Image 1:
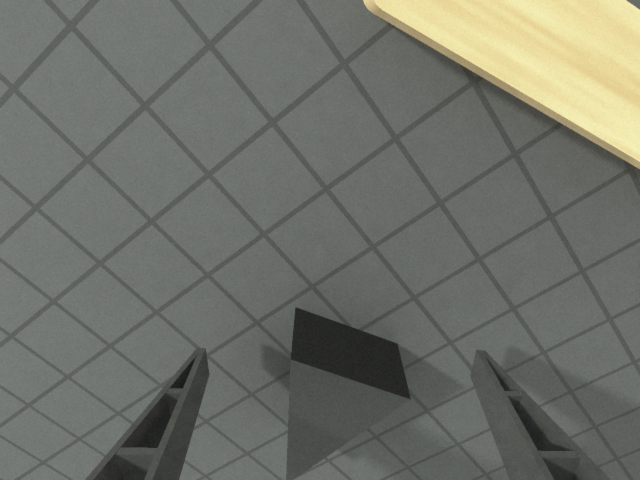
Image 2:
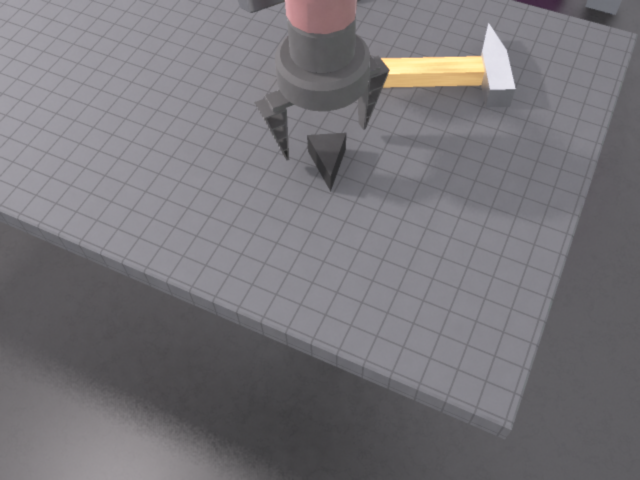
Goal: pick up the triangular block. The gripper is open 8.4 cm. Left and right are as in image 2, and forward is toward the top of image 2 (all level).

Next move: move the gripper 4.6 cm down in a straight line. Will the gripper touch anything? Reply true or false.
true
